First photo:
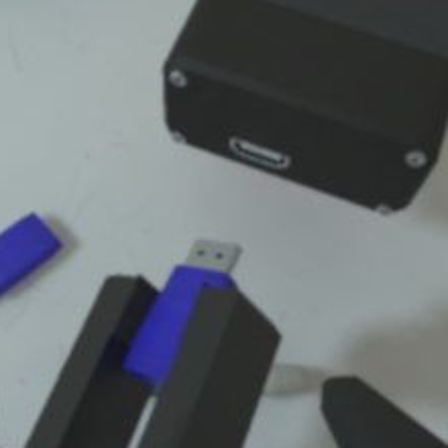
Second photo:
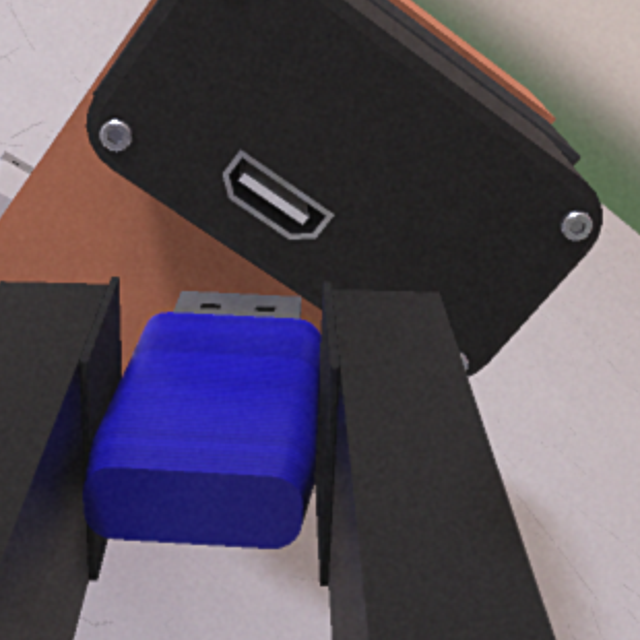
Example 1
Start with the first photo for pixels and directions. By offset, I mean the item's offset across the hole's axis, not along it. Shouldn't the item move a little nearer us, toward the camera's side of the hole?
Yes

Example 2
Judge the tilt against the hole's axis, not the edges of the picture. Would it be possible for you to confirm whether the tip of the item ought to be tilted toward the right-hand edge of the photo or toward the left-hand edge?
It ought to be tilted toward the left-hand edge.

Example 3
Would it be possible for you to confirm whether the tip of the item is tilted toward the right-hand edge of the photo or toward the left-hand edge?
It is tilted toward the right-hand edge.

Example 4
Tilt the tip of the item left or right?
Left

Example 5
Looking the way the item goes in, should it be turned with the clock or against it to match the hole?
With it

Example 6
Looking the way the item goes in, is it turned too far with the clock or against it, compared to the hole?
Against it
